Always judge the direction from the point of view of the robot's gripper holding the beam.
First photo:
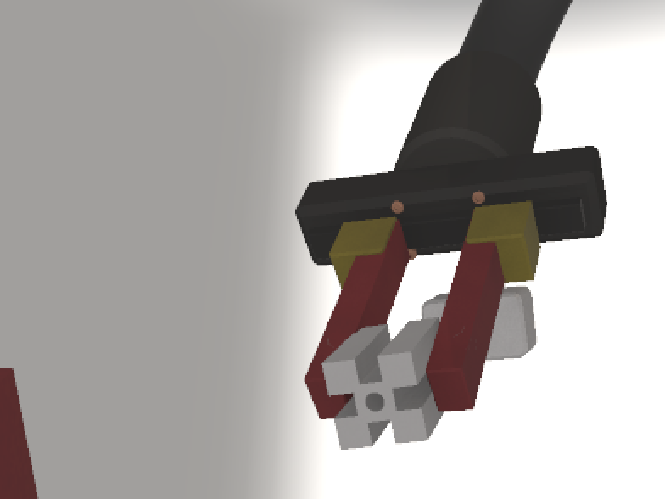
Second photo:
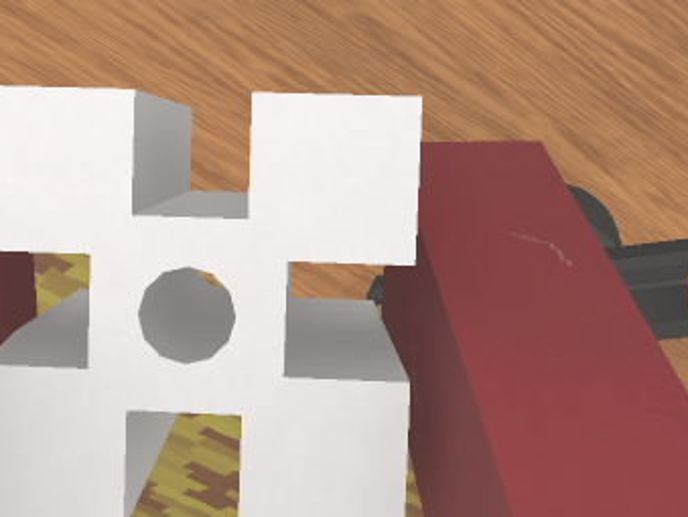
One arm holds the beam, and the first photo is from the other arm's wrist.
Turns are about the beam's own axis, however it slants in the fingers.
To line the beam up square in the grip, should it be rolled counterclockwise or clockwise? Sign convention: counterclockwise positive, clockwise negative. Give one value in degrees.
2
